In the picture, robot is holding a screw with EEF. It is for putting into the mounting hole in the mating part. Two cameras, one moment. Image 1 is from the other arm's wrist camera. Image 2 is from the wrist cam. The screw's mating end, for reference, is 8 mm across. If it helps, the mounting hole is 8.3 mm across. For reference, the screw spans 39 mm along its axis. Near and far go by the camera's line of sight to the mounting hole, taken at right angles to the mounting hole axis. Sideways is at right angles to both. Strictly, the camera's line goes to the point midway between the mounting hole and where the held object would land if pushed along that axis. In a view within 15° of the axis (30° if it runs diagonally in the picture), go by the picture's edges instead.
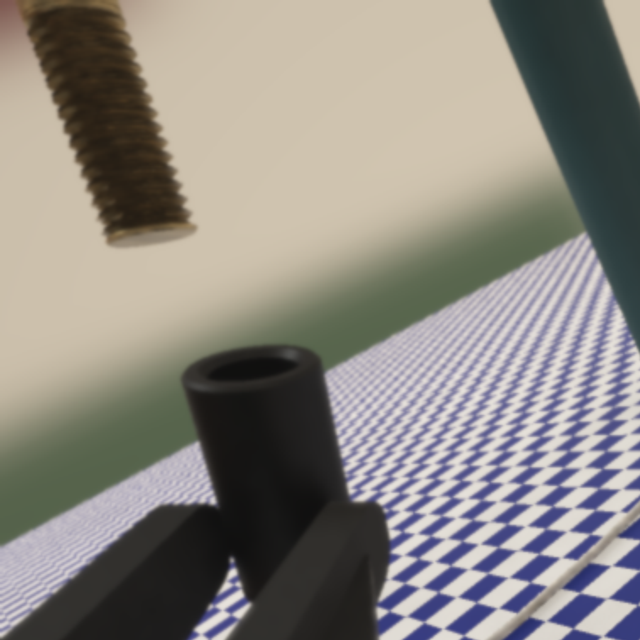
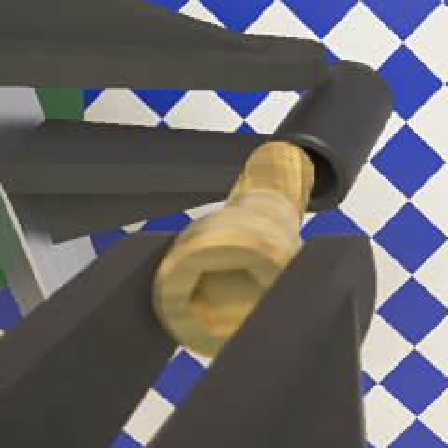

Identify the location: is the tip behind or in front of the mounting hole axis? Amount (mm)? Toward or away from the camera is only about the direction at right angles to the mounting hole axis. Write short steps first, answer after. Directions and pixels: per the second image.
The second image: tip at (280, 171), mounting hole at (302, 175)
The first image: tip at (153, 238), mounting hole at (251, 364)
Let g be the gap along the axis, d the offset away from the second image's camera, and s the offset to the right in the second image
s ≈ -2.5 mm
In the second image it looks 0.9 mm out along the axis: 0.59 g + 0.81 d + 0.01 s = 0.9
In the first image it looks 12.5 mm out along the axis: 0.95 g - 0.27 d + 0.14 s = 12.5
Solving: g = 11.5 mm, d = -7.2 mm
Answer: in front, 7.2 mm

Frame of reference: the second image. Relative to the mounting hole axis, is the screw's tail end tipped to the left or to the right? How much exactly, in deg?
right, 4 degrees

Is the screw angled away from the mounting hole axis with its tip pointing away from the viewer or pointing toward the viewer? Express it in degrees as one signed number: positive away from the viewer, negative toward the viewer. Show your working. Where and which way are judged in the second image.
If it were straight, the screw would be seen about 37° from end-on
It's seen about 18° from end-on
Its tail end leans 37 - 18 = 19° toward the viewer, so its tip points away from the viewer
Answer: +19
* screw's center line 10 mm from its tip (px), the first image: (112, 125)
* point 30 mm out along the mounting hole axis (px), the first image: (164, 9)
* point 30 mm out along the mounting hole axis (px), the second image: (216, 309)
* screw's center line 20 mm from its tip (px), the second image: (259, 226)
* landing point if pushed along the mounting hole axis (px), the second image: (310, 128)
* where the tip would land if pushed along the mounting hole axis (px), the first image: (187, 356)

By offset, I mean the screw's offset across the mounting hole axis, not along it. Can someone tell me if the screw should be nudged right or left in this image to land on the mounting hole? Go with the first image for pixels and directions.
It should be nudged right.

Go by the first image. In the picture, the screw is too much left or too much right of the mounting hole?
Too much left
